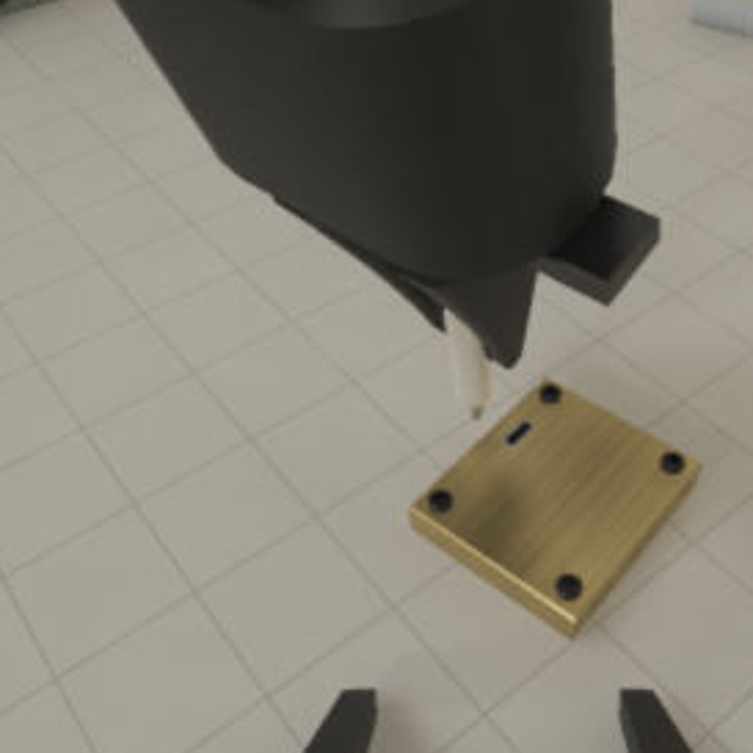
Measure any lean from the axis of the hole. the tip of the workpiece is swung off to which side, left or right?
right
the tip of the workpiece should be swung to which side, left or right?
left
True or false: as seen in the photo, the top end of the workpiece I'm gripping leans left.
True
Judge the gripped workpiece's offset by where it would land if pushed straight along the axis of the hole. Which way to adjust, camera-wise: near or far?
Near.
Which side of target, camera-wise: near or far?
Far.
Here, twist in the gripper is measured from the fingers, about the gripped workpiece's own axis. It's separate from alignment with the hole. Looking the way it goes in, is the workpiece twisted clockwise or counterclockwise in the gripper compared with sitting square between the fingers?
It's twisted counterclockwise in the gripper.
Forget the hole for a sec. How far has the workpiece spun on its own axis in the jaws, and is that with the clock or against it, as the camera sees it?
30 degrees against the clock
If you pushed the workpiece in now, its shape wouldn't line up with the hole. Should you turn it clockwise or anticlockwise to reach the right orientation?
Turn it clockwise.
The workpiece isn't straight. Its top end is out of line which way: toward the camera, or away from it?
toward
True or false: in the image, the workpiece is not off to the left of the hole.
False
